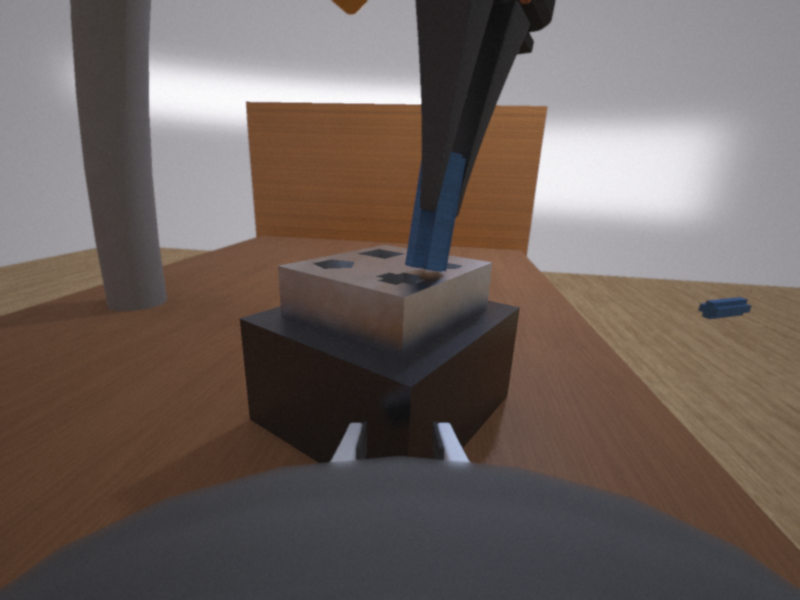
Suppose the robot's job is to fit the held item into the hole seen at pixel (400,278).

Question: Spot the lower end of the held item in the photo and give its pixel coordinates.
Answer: (425, 268)
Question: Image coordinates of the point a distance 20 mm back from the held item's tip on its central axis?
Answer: (432, 223)
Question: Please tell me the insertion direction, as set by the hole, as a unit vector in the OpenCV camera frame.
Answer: [-0.04, 0.95, 0.31]
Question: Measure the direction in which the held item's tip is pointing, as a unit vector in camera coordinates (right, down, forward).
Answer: [-0.15, 0.97, 0.16]
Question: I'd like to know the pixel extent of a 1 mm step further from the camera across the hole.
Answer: 0.6
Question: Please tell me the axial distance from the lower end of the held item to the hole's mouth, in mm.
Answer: 2.6 mm
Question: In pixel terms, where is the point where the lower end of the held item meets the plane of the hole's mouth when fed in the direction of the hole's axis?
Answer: (425, 273)
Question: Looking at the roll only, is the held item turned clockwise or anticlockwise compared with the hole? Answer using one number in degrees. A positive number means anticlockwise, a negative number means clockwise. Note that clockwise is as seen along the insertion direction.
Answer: -32
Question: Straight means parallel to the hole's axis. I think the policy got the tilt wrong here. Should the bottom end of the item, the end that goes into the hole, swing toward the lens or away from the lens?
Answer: away
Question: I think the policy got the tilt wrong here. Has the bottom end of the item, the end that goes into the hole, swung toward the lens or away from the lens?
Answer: toward
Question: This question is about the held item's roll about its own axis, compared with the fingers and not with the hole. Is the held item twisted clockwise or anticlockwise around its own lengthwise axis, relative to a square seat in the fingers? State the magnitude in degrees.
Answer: clockwise, 32 degrees
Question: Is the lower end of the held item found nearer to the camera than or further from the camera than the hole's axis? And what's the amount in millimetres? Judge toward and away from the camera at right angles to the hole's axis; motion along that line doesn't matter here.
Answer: further, 9.7 mm
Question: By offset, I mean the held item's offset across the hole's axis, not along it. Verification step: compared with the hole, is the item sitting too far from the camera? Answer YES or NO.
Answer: YES
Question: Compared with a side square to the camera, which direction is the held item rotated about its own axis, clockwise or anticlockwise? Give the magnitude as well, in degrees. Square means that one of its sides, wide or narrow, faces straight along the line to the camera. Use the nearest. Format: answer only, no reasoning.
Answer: anticlockwise, 28 degrees
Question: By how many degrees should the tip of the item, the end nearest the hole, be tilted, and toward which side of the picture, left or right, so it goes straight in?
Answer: 6° to the right
